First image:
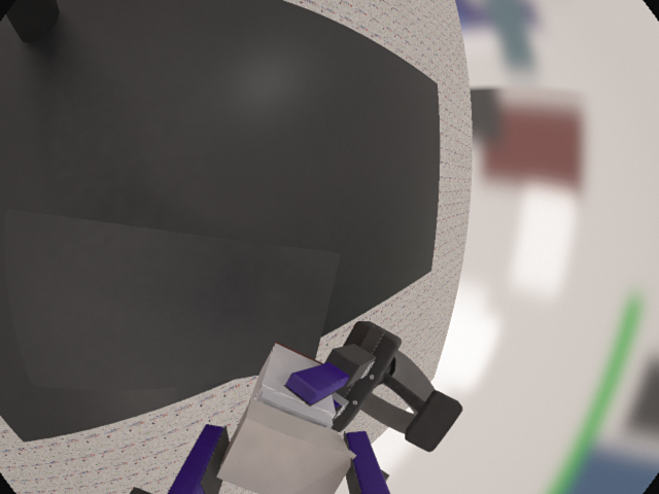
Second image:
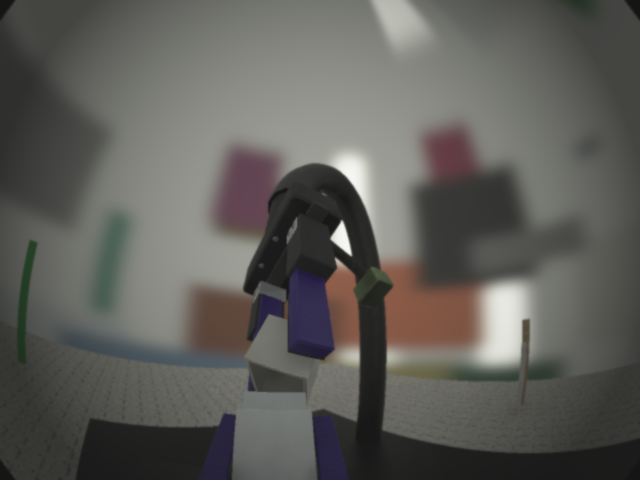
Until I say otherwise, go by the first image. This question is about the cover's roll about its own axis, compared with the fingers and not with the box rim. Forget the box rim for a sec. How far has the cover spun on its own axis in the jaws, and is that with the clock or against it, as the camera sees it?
25 degrees with the clock
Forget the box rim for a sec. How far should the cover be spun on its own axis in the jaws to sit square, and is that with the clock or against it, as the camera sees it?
25 degrees against the clock
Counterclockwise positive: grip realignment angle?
+25°
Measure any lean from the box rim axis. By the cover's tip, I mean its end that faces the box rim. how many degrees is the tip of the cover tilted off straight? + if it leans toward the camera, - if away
-19°
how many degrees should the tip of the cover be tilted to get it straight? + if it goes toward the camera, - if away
+19°
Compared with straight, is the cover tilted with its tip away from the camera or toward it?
It's tilted with its tip away from the camera.
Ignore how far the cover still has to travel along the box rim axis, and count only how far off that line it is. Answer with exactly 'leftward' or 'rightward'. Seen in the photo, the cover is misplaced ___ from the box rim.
leftward
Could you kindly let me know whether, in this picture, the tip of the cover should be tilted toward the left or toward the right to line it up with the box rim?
The tip should be tilted toward the right.
